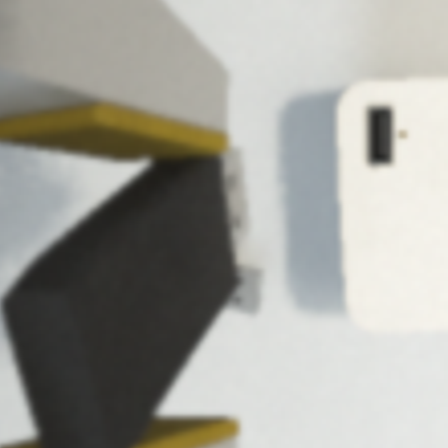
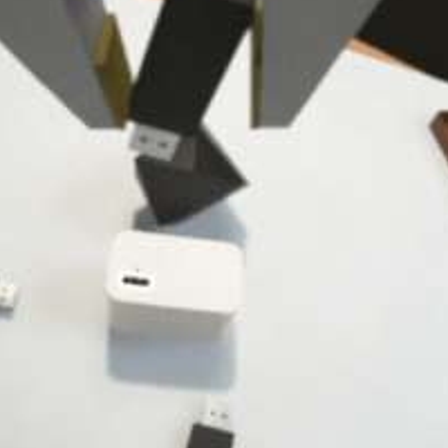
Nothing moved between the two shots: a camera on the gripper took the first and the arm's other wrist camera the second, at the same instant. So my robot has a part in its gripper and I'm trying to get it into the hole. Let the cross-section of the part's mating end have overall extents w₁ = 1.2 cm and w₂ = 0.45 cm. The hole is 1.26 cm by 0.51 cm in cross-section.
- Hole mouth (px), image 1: (379, 135)
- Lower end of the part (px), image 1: (231, 189)
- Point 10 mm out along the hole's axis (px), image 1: (371, 138)
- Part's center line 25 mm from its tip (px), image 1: (166, 259)
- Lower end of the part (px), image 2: (149, 149)
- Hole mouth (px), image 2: (136, 281)
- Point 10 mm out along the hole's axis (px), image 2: (136, 270)
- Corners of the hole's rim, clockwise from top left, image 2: (122, 274), (151, 277), (150, 288), (120, 284)
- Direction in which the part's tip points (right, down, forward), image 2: [-0.38, 0.58, 0.71]
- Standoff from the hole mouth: 89.1 mm
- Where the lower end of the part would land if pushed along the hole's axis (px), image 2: (138, 292)
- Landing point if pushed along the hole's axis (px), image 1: (358, 143)
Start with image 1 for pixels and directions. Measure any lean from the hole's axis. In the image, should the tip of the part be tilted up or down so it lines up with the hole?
down
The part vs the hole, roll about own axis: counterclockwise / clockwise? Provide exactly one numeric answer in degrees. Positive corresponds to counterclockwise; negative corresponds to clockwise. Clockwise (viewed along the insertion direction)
0
